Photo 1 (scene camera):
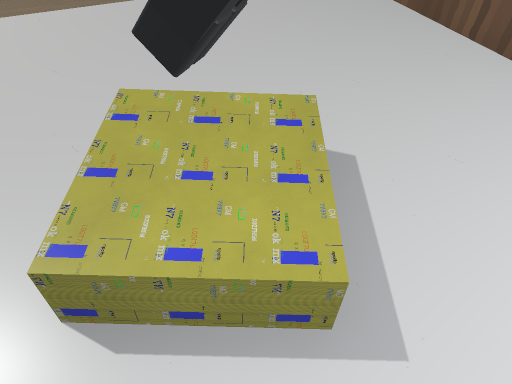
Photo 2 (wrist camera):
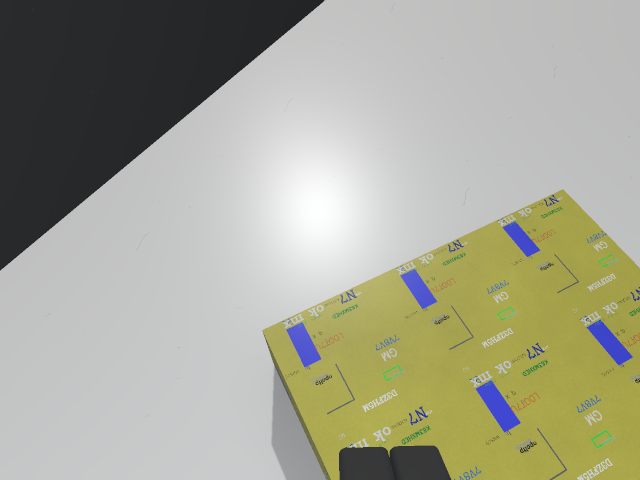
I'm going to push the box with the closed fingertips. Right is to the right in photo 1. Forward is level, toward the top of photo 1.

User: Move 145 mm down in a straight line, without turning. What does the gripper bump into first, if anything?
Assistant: The box
